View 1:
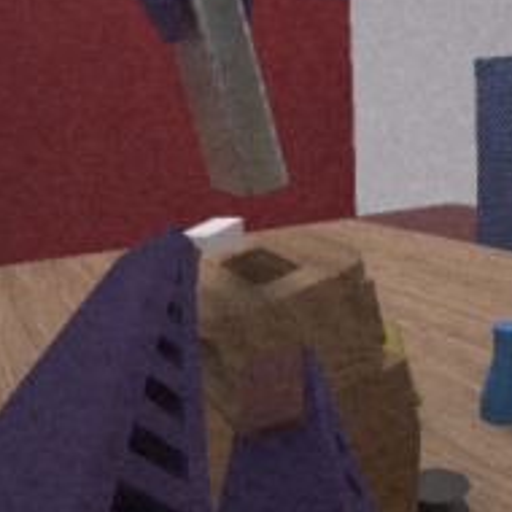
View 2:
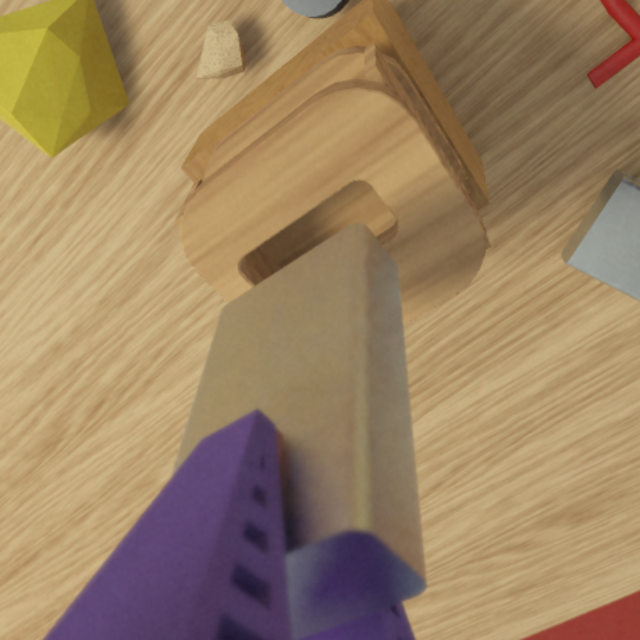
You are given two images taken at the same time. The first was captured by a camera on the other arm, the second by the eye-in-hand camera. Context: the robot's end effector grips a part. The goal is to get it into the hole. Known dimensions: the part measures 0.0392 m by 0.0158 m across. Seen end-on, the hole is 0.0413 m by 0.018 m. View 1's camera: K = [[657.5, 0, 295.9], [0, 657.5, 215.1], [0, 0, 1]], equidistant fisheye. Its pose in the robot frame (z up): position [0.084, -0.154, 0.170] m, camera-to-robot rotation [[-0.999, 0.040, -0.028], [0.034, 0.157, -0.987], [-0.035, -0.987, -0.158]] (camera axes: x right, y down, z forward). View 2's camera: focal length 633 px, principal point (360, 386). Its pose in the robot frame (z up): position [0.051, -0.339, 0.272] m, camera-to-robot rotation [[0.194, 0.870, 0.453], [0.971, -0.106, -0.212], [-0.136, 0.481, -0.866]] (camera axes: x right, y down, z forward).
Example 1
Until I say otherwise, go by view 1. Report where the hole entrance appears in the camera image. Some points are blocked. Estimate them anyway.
(257, 264)

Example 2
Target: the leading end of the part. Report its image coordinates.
(248, 184)

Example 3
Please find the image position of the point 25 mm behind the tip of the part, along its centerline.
(228, 114)

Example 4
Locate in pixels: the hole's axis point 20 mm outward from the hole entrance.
(242, 211)

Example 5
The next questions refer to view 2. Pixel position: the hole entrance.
(317, 248)

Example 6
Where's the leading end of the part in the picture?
(307, 293)

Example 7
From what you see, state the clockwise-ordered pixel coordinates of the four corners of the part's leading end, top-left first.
(215, 311), (361, 217), (403, 275), (261, 358)

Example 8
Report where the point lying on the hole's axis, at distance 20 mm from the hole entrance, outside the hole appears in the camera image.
(313, 290)

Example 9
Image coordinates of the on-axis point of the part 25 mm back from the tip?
(298, 365)

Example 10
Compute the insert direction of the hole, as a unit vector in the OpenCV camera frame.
[0.00, -0.65, 0.76]

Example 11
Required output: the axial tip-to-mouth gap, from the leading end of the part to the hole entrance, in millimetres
28.8

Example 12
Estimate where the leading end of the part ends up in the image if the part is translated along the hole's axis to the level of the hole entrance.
(314, 232)

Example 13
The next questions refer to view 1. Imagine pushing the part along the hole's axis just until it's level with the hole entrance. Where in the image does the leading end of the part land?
(269, 261)

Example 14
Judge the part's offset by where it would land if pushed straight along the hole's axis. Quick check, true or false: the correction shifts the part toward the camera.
False

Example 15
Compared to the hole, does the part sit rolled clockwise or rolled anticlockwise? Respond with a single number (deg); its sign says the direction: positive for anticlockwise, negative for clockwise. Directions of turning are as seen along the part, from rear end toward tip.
-0.9

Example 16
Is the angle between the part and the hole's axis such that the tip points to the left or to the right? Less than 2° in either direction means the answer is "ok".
ok
